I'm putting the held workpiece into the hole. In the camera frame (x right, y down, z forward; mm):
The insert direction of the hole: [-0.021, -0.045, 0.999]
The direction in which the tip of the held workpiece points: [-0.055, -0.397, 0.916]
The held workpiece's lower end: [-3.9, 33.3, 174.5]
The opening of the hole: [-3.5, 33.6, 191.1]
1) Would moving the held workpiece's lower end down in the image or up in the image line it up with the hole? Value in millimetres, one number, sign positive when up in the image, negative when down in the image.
-1.0
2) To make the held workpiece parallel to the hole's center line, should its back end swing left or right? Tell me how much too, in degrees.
left, 2°
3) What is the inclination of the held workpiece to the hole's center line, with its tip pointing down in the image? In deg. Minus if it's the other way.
-21
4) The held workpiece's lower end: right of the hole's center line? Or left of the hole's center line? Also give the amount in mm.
left, 0.7 mm
